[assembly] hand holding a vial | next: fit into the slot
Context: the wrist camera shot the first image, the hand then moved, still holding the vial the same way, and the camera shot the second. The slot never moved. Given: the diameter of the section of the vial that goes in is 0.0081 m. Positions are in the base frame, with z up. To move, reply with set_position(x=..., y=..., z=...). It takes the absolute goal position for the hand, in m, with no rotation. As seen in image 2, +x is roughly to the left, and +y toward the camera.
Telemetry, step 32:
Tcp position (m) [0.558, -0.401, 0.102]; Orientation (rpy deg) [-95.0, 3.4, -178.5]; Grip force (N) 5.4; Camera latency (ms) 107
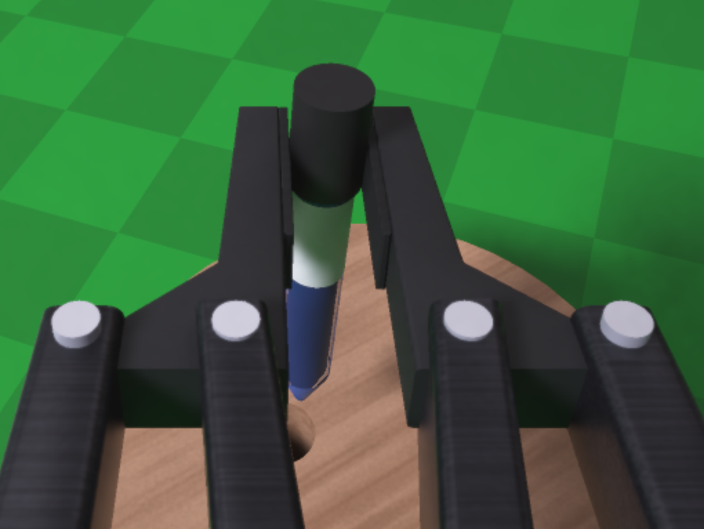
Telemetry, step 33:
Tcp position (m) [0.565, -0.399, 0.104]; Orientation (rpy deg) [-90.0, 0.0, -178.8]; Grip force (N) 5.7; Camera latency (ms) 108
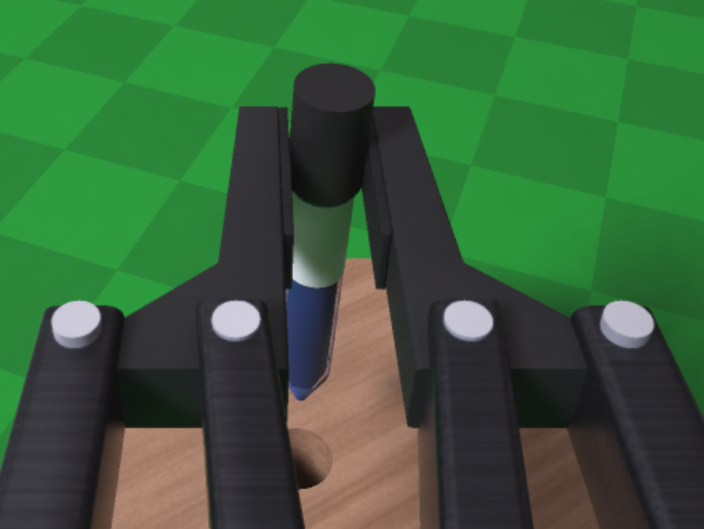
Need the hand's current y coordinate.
-0.399 m

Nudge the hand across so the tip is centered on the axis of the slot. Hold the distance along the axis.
set_position(x=0.565, y=-0.400, z=0.104)

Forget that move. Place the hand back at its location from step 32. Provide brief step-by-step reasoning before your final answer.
Now at [0.565, -0.399, 0.104]
Move by [-0.007, -0.002, -0.002]
x: 0.565 - 0.007 = 0.558
y: -0.399 - 0.002 = -0.401
z: 0.104 - 0.002 = 0.102
=> set_position(x=0.558, y=-0.401, z=0.102)

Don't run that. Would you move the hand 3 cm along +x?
set_position(x=0.595, y=-0.399, z=0.104)
